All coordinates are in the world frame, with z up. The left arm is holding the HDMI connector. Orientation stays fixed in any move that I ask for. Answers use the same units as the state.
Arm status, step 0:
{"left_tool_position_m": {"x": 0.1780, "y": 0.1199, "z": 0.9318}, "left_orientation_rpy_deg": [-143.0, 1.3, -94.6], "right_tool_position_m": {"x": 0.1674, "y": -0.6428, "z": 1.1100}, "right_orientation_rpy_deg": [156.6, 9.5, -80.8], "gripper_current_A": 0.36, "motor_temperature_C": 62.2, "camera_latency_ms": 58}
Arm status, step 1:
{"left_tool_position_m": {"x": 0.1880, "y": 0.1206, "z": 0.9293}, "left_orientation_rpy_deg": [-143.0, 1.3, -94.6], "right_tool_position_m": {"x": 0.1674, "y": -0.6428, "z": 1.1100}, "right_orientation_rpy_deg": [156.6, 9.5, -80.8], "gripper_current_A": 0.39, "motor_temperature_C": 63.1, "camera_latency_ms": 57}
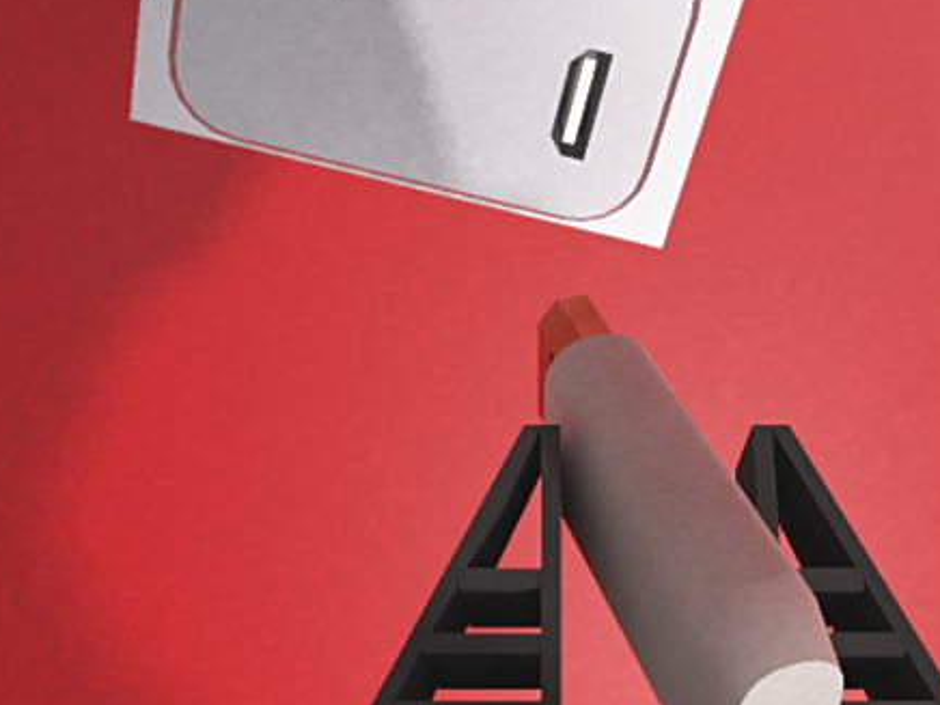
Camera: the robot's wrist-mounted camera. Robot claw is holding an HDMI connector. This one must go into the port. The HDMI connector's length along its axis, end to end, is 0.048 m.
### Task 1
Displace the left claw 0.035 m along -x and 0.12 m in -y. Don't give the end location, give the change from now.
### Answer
{"x": -0.0350, "y": -0.1200, "z": 0.0000}

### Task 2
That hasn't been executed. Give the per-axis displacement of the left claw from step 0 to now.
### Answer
{"x": 0.0100, "y": 0.0007, "z": -0.0025}

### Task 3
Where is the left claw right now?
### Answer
{"x": 0.1880, "y": 0.1206, "z": 0.9293}
